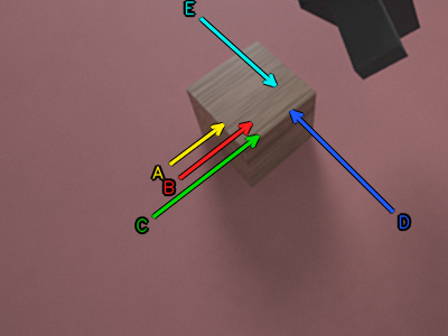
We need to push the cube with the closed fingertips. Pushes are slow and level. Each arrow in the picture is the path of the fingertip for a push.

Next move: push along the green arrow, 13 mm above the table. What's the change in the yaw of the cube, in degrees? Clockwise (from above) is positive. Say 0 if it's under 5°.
-28
